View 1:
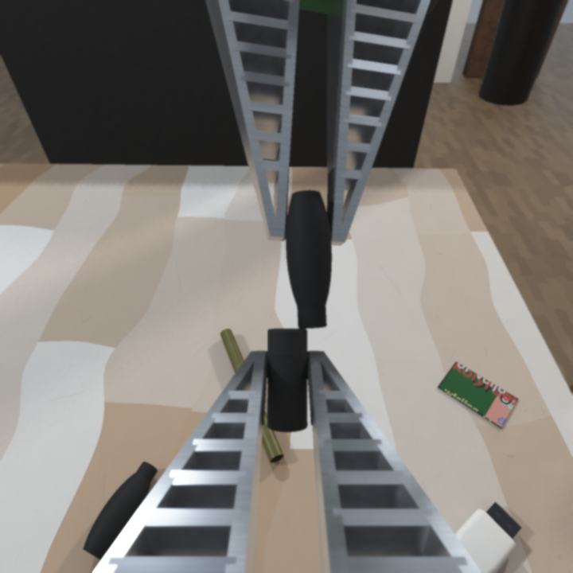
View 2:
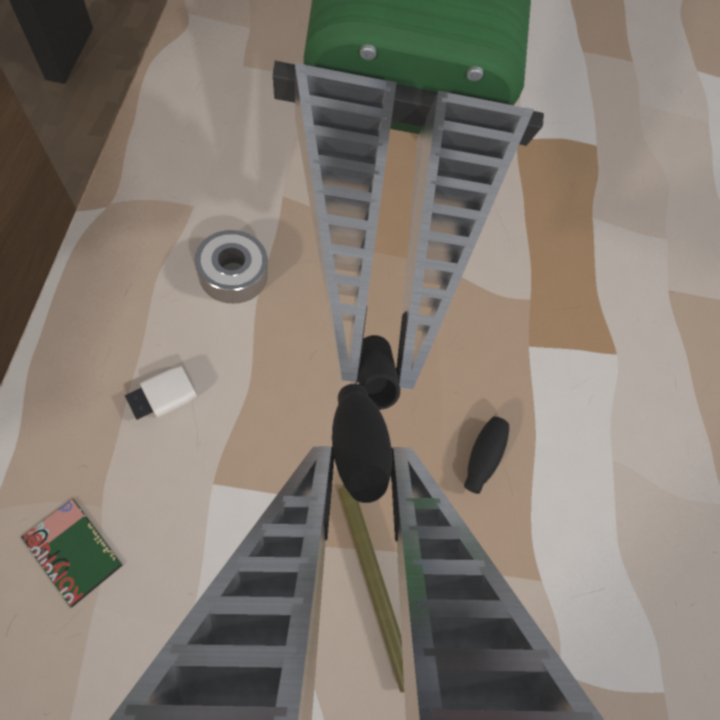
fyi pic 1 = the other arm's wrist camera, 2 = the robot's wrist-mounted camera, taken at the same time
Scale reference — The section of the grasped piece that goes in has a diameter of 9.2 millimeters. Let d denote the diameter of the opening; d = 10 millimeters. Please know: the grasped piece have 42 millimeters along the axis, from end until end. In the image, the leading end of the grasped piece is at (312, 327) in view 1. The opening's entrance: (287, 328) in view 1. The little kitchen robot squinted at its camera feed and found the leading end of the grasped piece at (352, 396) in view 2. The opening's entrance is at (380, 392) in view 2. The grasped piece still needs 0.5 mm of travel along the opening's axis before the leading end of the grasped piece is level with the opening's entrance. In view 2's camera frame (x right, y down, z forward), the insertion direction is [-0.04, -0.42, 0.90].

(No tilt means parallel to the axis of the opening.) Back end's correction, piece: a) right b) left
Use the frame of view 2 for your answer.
b

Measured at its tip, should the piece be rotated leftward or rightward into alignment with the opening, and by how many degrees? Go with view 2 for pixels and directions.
Rightward, 3°

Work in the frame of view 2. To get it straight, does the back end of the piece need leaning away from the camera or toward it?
Away from the camera

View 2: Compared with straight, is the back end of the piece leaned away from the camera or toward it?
Toward the camera
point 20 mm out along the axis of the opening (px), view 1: (287, 265)
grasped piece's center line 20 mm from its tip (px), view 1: (309, 264)
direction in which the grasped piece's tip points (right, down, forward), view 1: [0.05, 1.00, -0.02]
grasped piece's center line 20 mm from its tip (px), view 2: (359, 431)
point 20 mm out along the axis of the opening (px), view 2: (385, 430)
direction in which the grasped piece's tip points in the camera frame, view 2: [-0.10, -0.38, 0.92]
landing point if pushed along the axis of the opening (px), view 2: (352, 395)
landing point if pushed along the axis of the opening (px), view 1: (312, 328)
